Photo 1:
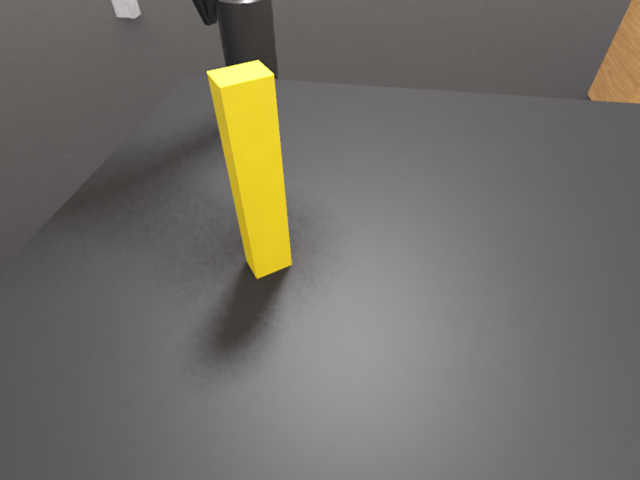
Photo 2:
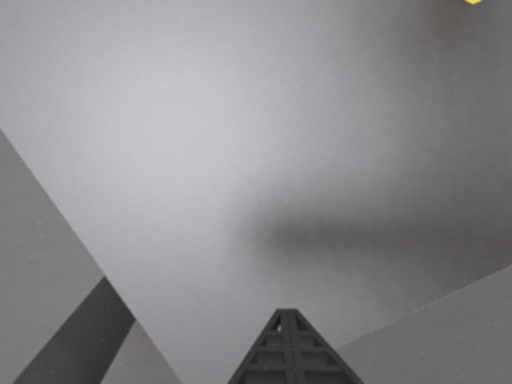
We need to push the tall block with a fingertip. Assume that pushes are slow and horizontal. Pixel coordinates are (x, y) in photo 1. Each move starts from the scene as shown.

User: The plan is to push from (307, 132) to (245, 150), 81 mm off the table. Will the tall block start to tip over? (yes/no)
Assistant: yes

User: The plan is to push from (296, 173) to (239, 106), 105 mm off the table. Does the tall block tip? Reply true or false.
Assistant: true
